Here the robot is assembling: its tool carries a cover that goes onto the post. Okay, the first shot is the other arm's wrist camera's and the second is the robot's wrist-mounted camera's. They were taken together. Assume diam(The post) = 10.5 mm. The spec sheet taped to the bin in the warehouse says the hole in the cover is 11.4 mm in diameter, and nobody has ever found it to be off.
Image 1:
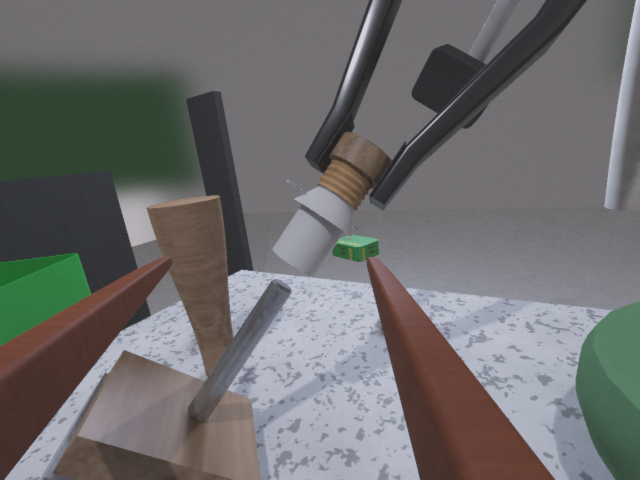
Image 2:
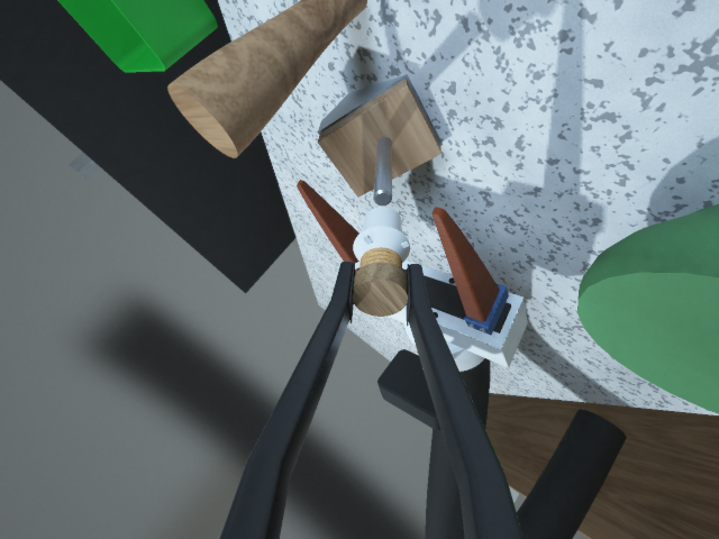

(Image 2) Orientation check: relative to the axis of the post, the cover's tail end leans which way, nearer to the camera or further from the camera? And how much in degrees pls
0 degrees

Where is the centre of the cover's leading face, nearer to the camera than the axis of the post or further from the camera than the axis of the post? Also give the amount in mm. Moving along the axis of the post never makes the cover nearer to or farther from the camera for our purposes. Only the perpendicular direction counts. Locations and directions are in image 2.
further, 7.6 mm

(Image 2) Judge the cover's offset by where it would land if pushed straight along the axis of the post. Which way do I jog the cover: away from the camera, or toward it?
toward
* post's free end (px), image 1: (283, 284)
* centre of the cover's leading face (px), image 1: (293, 263)
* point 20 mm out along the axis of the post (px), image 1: (308, 246)
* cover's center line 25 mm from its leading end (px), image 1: (326, 213)
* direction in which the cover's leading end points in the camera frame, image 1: [-0.55, 0.83, 0.03]
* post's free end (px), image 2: (382, 199)
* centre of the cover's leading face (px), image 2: (382, 222)
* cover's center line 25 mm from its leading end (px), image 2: (381, 252)
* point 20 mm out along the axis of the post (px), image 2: (381, 220)
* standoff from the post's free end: 11.1 mm
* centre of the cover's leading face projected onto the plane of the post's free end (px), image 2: (382, 210)
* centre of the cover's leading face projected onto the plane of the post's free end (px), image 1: (278, 285)

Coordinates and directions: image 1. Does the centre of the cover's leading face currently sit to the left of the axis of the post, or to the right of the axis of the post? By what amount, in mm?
left, 1.4 mm
